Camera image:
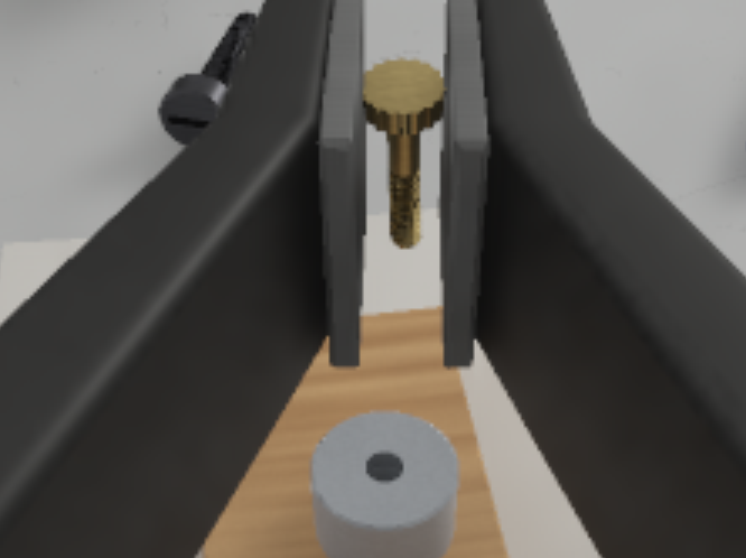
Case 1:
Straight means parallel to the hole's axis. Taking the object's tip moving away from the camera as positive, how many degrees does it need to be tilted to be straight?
-5°
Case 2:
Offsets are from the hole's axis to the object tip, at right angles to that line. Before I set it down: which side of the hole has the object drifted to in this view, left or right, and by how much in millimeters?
Right, 2 millimeters
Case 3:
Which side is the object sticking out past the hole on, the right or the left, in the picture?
right
